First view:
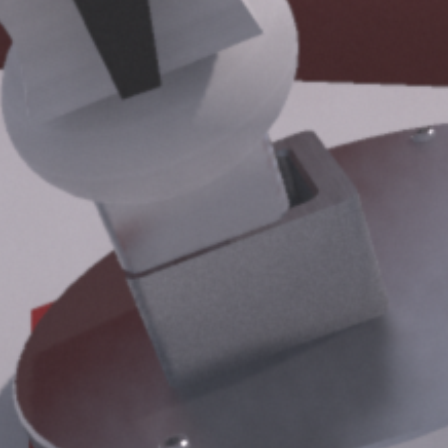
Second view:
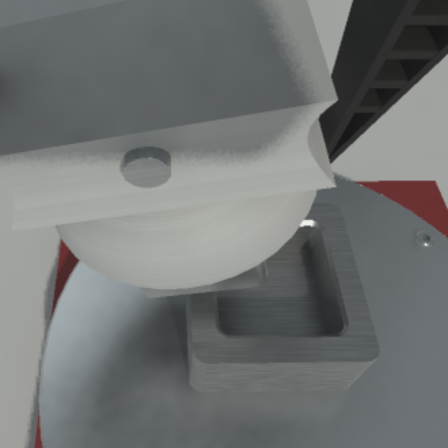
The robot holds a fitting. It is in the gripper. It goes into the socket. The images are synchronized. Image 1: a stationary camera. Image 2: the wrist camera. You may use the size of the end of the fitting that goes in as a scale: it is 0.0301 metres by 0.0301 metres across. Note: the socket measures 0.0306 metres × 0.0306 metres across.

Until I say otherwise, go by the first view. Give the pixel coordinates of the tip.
x=193, y=201
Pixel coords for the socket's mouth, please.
x=225, y=200
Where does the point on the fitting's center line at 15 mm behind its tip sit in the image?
x=167, y=131
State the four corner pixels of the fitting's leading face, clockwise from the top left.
x=109, y=189, x=252, y=132, x=289, y=216, x=129, y=276
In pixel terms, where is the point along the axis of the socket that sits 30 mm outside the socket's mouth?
x=174, y=52
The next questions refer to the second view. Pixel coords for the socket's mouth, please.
x=274, y=274
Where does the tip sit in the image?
x=202, y=238
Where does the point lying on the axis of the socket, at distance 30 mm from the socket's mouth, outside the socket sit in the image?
x=297, y=211
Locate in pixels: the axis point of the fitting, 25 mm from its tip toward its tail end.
x=181, y=182
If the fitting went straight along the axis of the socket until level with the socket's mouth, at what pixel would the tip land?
x=200, y=255
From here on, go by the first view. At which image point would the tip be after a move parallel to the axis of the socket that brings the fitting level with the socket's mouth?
x=209, y=245
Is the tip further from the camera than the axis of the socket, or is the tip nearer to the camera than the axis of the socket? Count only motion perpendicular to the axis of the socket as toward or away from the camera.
nearer
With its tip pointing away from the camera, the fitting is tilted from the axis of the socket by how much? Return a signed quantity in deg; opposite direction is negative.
+14
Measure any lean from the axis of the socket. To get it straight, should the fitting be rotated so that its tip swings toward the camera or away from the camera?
Toward the camera
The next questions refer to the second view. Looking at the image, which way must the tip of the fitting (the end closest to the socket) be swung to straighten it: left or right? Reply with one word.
left
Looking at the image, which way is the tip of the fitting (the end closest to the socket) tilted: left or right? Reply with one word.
right
